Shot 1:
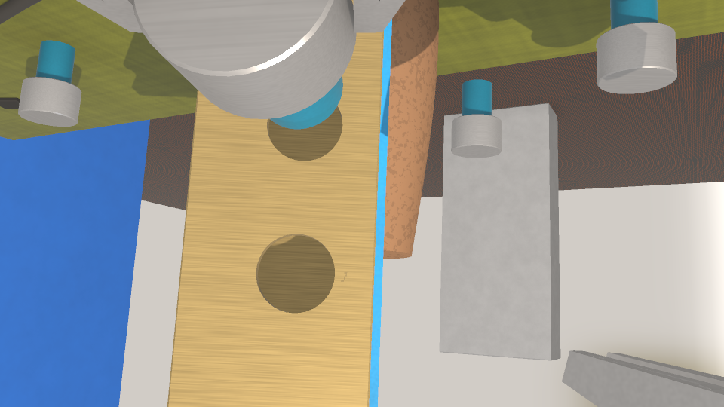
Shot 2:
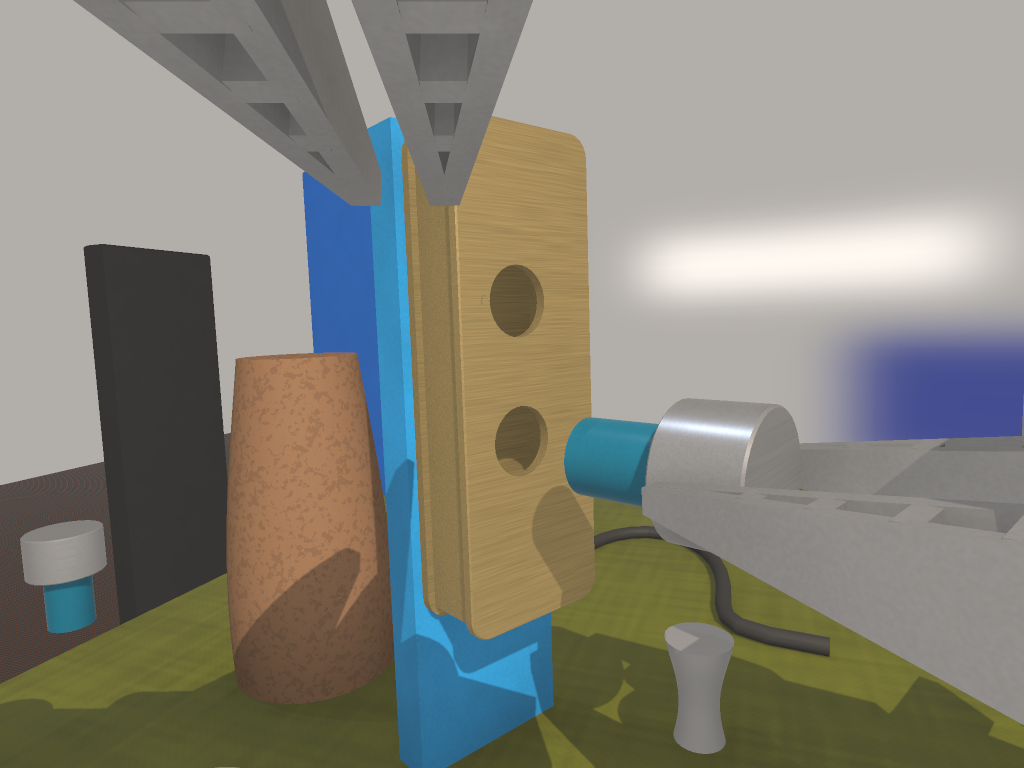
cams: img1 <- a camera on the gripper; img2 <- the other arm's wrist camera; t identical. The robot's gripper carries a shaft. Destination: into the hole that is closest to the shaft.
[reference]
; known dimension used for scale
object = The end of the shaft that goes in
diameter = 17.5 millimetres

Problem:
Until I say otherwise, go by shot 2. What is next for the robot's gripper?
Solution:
Tilt the shaft's rear end 7 degrees nearer to the camera, pivoting on its leading end. Shift the shaft 0.7 mm toward the top of the picture and 0.8 mm further from the camera. Then push it straight in.
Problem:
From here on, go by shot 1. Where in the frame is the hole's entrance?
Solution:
(304, 124)
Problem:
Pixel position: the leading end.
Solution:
(299, 87)
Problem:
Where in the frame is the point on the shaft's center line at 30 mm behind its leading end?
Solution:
(256, 13)
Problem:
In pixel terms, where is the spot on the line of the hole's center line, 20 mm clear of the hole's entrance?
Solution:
(296, 94)
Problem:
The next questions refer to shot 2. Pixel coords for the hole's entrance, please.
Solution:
(522, 441)
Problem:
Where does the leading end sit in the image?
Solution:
(587, 456)
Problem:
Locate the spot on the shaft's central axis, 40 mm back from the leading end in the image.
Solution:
(768, 483)
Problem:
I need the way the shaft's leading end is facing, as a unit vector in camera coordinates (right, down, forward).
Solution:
[-0.74, -0.05, 0.67]
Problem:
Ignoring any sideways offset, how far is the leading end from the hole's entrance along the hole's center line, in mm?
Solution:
23.1 mm
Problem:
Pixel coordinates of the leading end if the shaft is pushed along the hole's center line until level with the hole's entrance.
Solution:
(519, 443)
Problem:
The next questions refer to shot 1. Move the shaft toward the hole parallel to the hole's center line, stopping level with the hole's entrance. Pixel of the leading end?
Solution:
(308, 122)
